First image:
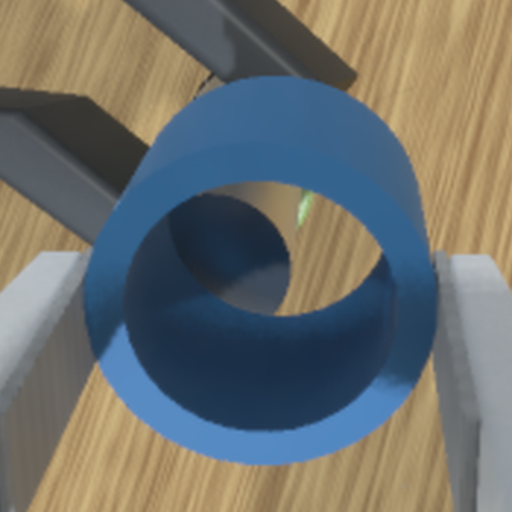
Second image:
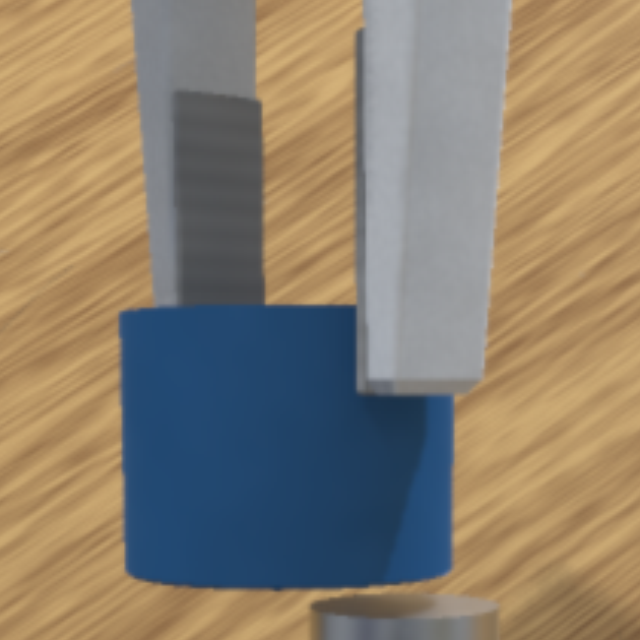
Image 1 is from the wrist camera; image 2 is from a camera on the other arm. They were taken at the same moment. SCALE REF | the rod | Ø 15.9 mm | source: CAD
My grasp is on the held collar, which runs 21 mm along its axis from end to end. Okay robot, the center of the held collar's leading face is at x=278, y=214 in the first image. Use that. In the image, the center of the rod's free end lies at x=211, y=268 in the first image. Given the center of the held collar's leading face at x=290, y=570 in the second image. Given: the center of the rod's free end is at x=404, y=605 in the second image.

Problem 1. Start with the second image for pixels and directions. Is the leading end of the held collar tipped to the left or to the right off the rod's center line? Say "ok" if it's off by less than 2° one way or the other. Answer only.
ok

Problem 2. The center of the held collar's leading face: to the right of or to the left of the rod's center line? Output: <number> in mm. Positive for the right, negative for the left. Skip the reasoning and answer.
-9.6

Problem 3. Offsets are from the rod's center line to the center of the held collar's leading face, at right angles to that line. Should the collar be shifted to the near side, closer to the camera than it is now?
Yes

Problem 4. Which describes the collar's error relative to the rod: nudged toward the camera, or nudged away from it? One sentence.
It's nudged away from the camera.
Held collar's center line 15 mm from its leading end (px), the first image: x=267, y=278
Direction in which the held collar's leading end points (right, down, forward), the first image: [0.00, -0.30, 0.95]
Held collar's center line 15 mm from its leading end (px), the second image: x=288, y=391
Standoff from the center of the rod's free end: 2.8 mm
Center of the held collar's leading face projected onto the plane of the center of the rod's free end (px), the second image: x=290, y=602
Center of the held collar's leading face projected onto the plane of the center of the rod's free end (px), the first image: x=280, y=204

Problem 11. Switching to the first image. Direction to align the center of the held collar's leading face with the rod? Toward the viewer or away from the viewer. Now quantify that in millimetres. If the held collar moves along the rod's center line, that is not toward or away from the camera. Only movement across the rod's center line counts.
8.3 mm away

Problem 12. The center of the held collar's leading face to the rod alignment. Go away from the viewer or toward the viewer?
Away
